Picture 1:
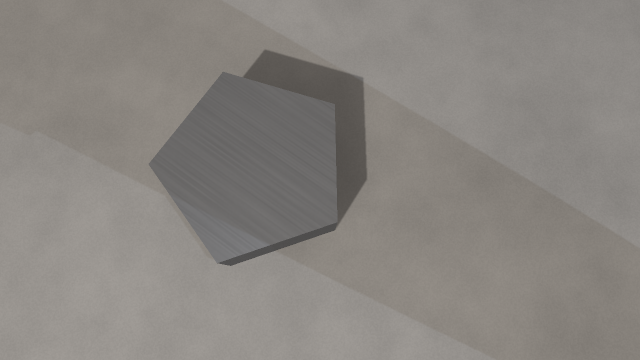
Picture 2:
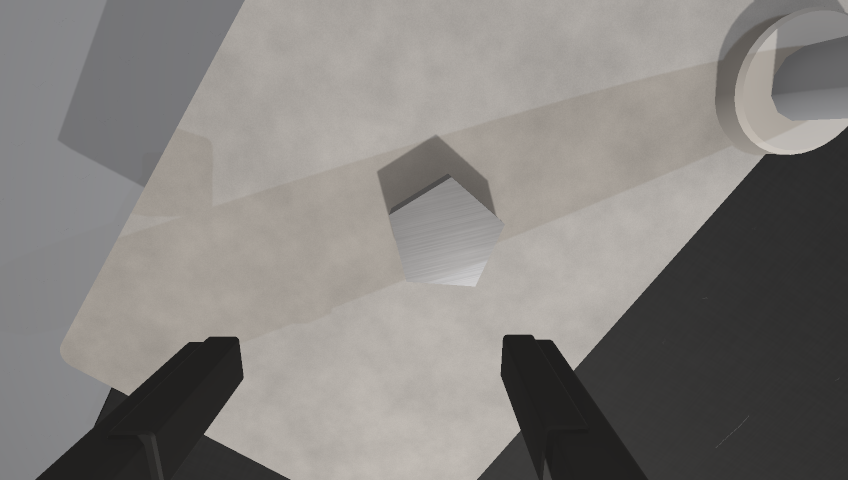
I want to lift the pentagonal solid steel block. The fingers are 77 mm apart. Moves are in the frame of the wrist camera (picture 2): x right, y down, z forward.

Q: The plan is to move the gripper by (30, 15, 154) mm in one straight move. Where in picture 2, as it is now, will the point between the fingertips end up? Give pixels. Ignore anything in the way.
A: (445, 311)

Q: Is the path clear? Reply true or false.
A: true
